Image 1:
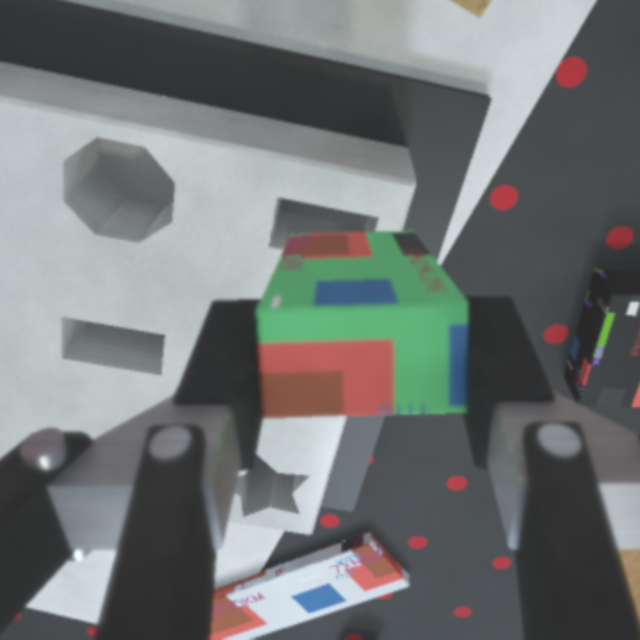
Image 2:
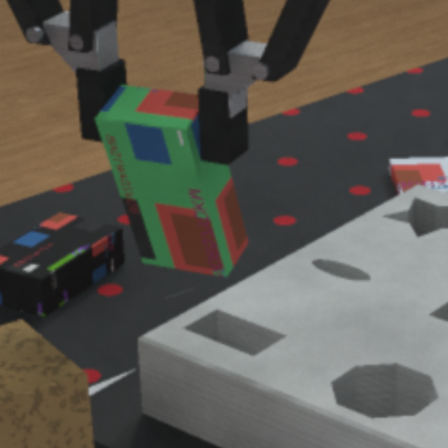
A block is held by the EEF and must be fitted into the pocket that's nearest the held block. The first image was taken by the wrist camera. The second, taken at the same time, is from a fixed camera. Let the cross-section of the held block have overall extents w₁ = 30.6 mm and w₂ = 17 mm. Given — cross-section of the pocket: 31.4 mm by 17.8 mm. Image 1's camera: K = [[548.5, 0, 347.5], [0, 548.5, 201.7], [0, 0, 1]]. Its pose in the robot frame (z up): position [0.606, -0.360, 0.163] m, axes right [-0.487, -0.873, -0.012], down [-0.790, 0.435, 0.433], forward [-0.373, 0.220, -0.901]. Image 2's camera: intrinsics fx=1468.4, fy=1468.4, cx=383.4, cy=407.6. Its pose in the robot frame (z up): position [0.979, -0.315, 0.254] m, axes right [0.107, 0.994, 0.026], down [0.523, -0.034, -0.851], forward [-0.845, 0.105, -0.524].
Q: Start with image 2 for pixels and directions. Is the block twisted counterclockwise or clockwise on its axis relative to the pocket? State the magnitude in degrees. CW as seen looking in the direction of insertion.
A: 14 degrees counterclockwise
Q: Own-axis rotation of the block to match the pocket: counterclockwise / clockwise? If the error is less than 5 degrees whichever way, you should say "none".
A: clockwise
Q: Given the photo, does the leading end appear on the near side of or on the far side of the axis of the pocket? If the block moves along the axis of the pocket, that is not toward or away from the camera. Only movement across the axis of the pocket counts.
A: near side
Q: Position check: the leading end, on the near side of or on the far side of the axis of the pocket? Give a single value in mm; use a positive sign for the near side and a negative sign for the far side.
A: 1.9
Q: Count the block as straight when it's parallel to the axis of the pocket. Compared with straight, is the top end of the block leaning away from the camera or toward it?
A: Toward
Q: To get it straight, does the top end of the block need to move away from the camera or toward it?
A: Away
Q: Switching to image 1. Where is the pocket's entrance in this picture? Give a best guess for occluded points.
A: (322, 232)
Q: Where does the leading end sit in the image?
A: (352, 264)
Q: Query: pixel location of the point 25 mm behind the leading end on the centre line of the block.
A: (356, 294)
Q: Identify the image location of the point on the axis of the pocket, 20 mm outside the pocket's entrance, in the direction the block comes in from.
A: (319, 267)
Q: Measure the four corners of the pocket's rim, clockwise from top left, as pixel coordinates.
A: (277, 196), (379, 217), (365, 265), (268, 247)
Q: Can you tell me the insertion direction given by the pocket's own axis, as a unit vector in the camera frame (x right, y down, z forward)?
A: [0.01, -0.43, 0.90]
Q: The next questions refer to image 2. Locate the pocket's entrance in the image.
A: (234, 332)
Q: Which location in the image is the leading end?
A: (196, 253)
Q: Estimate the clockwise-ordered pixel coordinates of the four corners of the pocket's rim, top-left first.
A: (182, 328), (216, 309), (287, 335), (253, 356)
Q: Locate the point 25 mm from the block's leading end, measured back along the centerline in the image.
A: (178, 194)
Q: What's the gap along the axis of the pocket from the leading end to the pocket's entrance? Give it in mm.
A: 30.6 mm
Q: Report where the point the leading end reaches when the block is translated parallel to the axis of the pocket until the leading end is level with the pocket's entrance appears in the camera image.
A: (199, 335)
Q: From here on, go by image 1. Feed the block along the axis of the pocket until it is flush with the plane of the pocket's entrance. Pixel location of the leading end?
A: (353, 210)
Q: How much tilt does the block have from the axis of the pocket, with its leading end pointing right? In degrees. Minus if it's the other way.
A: -1
